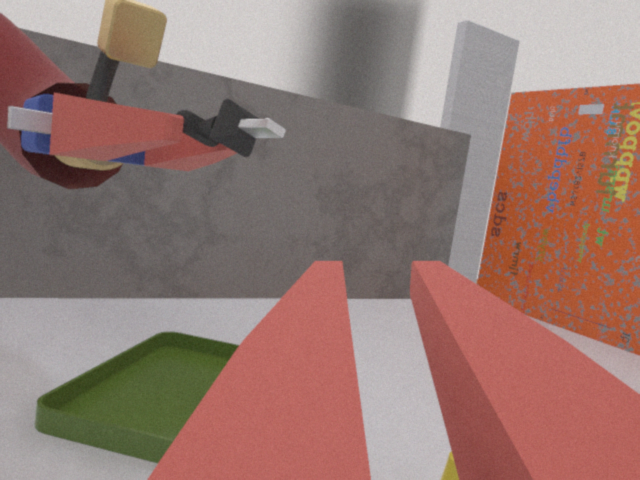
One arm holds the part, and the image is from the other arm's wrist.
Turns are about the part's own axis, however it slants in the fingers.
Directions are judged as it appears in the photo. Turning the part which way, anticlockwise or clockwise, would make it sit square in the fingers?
anticlockwise
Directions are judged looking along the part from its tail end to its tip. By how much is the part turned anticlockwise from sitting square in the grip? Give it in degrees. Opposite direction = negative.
17
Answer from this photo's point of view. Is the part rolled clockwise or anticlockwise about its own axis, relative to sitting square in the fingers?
clockwise
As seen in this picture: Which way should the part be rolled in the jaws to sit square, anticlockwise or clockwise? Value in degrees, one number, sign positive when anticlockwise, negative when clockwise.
17
